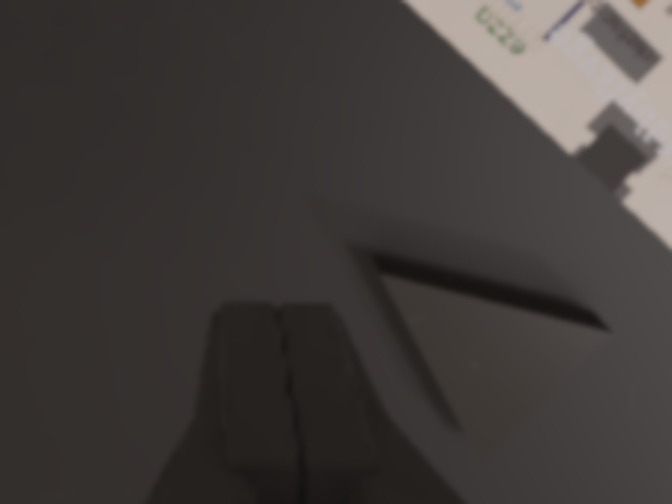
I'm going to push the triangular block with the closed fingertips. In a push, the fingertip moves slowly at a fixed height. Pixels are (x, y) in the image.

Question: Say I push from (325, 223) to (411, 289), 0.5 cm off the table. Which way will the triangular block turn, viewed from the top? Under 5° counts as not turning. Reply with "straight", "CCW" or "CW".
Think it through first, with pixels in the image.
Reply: In the image, it goes mostly right.
The center of mass is at (485, 347).
The push's line passes through the center of mass.
Pushing right, through the center of mass, slides it with almost no turn.
Answer: straight
